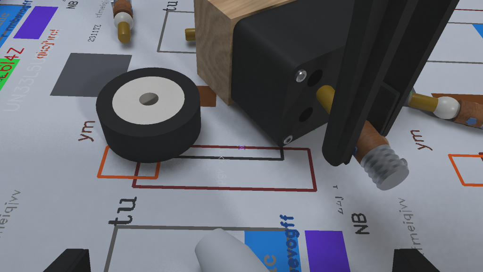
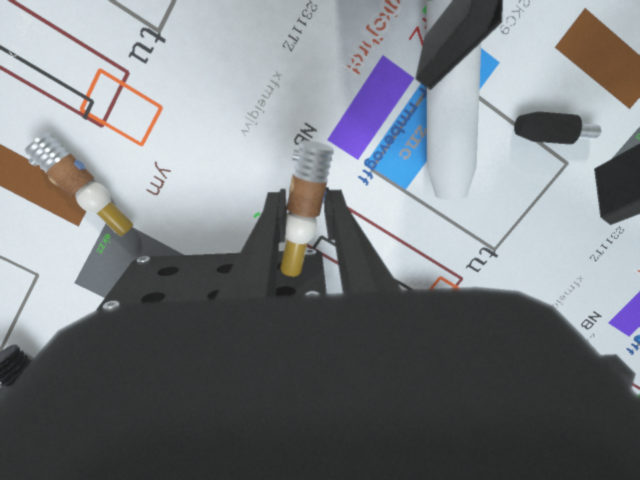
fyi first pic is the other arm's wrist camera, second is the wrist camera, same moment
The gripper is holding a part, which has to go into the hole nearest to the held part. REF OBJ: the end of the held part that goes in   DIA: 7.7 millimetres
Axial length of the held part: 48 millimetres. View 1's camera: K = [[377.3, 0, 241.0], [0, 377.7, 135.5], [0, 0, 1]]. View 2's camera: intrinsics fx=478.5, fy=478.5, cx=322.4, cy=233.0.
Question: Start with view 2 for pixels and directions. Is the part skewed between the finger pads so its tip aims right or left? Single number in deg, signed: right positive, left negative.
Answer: -13.7
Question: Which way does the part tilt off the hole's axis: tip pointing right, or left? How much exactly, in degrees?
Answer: Left, 13.7°
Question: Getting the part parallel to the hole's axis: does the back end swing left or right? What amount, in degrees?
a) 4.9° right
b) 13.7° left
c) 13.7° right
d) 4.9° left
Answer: b
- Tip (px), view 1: [323, 91]
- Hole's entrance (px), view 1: [315, 78]
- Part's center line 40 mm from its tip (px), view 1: [380, 162]
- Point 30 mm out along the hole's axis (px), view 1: [367, 120]
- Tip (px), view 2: [290, 271]
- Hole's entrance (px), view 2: [284, 291]
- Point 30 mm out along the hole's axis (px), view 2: [279, 216]
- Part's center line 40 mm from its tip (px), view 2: [312, 168]
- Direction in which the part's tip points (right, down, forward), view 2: [-0.21, 0.91, 0.37]
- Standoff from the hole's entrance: 8 mm
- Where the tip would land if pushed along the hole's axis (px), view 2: [291, 290]
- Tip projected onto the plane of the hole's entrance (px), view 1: [310, 81]
